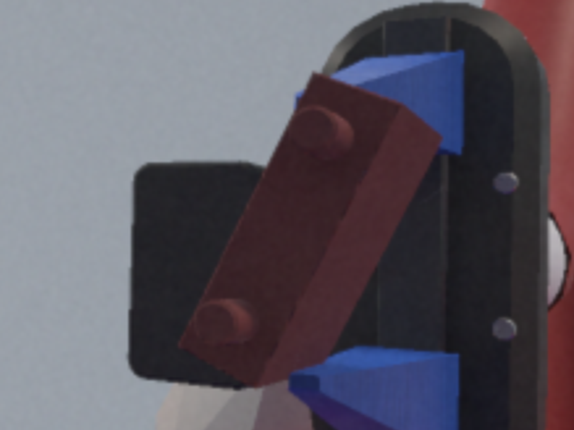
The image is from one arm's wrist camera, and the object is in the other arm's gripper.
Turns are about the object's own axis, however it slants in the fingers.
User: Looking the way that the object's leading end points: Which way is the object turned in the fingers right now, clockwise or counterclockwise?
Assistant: Counterclockwise
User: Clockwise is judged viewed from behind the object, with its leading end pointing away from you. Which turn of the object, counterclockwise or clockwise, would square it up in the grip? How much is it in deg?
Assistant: Clockwise, 24°
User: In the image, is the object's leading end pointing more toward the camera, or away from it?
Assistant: Toward
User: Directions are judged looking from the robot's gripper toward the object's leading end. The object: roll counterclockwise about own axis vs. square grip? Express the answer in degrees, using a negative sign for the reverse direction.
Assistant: 24
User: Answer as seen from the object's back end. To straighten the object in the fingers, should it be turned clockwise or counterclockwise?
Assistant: Clockwise
